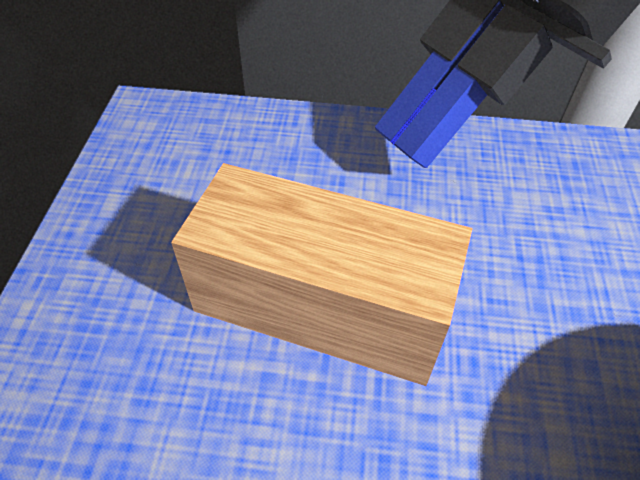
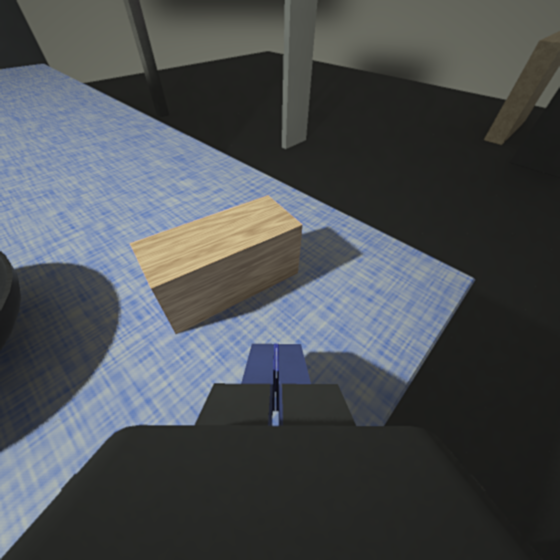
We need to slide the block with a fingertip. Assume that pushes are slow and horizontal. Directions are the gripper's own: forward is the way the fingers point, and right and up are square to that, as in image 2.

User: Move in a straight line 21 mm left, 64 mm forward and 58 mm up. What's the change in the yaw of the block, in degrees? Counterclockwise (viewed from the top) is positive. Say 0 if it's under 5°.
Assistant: 22

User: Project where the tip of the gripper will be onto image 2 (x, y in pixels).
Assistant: (251, 260)

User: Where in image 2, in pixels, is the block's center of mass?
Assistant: (225, 260)

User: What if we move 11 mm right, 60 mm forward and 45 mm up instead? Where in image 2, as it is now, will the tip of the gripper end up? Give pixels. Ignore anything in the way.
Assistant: (290, 276)

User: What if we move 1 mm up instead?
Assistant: (276, 358)

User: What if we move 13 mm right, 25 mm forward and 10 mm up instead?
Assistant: (295, 331)

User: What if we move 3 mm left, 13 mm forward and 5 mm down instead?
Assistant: (272, 360)

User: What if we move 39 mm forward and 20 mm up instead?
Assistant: (276, 313)

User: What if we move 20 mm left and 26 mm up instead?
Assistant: (243, 319)
